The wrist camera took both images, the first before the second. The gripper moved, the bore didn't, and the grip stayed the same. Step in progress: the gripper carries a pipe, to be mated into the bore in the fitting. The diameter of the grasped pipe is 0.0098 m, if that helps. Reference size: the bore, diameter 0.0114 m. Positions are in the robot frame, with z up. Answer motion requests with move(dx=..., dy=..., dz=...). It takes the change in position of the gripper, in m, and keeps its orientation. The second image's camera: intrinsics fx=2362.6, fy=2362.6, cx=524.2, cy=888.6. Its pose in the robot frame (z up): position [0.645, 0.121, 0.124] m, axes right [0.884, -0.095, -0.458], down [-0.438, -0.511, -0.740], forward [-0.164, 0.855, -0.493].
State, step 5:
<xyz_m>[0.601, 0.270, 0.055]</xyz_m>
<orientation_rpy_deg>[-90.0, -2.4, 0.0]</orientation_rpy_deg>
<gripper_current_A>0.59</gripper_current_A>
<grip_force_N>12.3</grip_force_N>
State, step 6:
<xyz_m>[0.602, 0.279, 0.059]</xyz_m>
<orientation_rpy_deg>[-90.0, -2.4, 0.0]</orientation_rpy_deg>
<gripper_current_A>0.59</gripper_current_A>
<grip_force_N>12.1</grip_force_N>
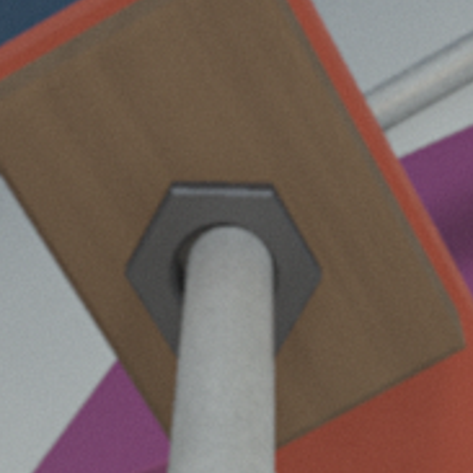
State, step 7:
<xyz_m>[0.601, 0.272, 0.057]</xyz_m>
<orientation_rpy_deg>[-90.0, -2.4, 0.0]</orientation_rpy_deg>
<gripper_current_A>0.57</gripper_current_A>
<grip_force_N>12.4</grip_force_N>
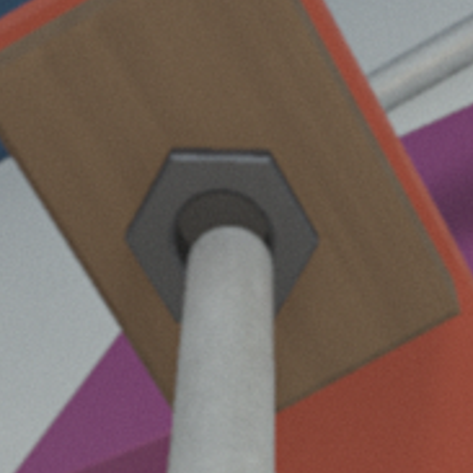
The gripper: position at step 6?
[0.602, 0.279, 0.059]
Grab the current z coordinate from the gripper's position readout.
0.057 m
